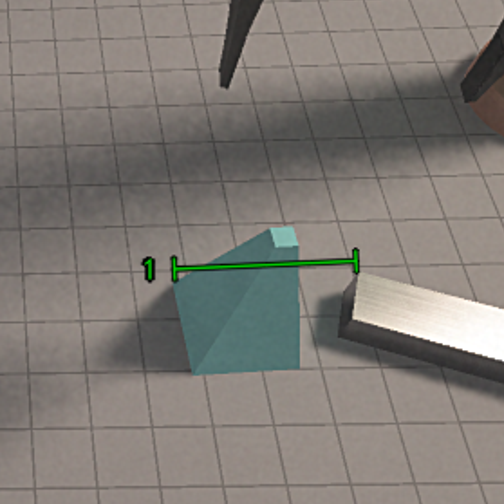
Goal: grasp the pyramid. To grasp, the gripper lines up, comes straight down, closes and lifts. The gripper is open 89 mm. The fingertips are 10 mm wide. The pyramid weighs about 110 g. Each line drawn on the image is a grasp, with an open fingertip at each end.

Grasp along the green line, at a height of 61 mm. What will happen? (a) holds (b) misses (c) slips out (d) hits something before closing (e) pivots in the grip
a
